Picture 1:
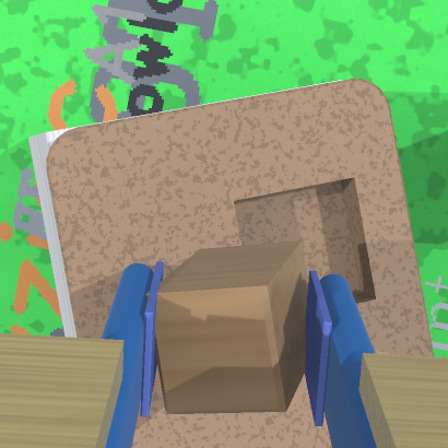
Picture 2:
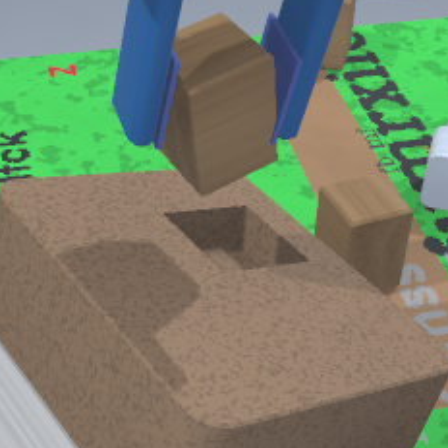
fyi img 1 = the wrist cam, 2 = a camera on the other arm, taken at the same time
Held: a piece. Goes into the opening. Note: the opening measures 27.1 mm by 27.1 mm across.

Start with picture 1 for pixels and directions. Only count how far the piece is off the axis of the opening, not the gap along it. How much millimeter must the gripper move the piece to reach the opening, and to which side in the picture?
14.8 mm to the right
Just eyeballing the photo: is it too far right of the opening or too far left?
It's too far left.
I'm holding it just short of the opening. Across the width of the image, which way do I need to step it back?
To the right.
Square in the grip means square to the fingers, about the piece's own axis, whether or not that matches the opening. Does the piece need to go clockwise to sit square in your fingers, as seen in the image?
Yes
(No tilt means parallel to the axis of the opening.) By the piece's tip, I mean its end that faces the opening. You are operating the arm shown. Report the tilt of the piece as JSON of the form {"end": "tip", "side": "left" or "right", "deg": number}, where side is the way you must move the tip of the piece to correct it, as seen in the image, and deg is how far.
{"end": "tip", "side": "left", "deg": 25}
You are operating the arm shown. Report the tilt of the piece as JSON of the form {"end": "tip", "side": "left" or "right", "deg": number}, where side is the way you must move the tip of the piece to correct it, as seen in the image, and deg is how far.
{"end": "tip", "side": "left", "deg": 25}
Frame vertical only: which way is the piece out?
Toward the bottom
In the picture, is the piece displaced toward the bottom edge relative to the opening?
Yes
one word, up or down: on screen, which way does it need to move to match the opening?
up
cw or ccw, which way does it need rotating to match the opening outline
ccw
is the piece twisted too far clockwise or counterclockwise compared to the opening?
clockwise
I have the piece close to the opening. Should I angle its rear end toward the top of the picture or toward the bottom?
Top
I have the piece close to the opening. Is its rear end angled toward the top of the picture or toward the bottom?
Bottom
